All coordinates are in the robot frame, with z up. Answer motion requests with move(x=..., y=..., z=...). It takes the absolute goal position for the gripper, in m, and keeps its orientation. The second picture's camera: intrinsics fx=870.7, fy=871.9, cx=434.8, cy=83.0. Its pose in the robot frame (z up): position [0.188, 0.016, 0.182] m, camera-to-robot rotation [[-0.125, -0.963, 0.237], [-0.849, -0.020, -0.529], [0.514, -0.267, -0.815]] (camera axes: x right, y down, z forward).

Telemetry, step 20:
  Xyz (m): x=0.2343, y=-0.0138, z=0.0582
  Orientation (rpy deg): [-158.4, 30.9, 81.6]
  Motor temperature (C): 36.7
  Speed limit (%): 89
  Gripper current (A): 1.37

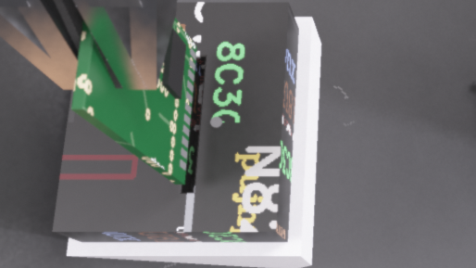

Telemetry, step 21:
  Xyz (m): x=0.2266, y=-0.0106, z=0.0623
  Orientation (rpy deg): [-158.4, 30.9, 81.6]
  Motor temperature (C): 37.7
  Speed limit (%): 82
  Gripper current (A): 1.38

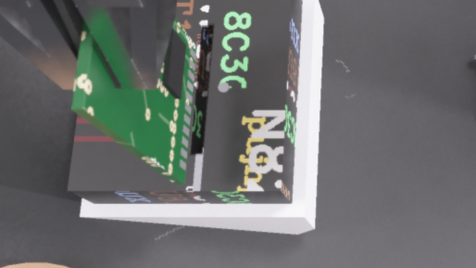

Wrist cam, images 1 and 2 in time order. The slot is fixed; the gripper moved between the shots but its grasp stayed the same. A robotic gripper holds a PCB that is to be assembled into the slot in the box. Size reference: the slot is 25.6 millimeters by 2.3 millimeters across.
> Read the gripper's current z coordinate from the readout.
0.0623 m
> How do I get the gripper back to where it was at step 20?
move(x=0.2343, y=-0.0138, z=0.0582)
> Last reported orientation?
[-158.4, 30.9, 81.6]
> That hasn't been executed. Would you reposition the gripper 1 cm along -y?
move(x=0.2266, y=-0.0206, z=0.0623)
